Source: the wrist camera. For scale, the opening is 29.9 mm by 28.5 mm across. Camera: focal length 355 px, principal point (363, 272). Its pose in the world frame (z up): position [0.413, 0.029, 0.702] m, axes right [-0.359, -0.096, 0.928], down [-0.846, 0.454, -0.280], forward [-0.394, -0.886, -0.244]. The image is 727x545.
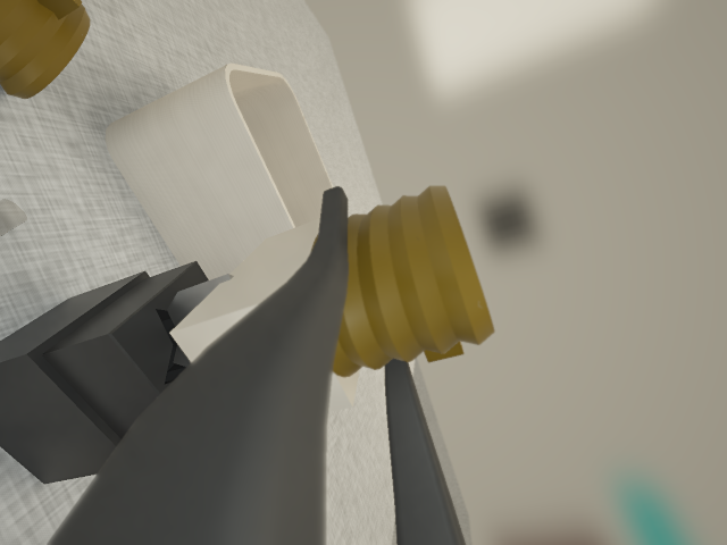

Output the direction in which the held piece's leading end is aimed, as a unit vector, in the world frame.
[-0.03, -0.01, -1.00]
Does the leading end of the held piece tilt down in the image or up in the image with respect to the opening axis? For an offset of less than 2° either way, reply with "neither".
neither
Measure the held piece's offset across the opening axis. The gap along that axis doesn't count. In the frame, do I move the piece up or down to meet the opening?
down
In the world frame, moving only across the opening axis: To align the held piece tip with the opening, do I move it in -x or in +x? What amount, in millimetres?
-x, 1.9 mm
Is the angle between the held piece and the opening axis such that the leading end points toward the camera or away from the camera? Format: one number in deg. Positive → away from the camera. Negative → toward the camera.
1
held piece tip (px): (197, 335)
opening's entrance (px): (198, 342)
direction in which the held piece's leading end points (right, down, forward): [-0.92, 0.30, 0.26]
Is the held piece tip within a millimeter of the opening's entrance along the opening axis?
yes
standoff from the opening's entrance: 0.6 mm
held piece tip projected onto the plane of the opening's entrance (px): (195, 335)
